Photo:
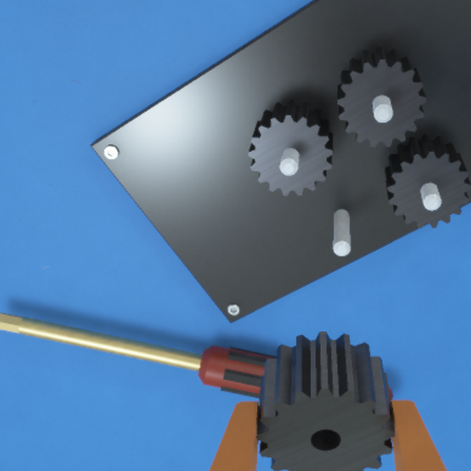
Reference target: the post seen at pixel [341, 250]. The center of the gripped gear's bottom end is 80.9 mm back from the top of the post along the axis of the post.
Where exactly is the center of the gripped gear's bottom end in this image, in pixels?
(323, 380)

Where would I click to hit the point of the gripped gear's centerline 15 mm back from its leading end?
(325, 432)

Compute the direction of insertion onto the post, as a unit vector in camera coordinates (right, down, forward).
[0.03, -0.52, 0.85]

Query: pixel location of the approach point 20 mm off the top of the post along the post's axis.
(342, 282)

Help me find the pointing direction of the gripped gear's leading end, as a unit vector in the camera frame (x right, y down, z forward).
[-0.01, -0.56, 0.83]

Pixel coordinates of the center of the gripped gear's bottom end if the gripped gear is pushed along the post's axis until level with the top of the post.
(328, 217)

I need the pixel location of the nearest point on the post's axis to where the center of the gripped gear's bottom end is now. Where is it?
(343, 422)

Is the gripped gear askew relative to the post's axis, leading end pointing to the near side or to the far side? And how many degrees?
near side, 2.6°

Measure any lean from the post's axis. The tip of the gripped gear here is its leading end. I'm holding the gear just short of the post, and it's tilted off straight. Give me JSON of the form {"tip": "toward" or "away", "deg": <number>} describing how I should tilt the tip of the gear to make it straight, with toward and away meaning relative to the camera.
{"tip": "away", "deg": 2.6}

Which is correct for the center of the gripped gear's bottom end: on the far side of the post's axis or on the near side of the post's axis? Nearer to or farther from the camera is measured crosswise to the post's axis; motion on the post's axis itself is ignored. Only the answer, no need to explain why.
near side

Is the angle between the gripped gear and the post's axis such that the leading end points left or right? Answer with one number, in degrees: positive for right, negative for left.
-2.3
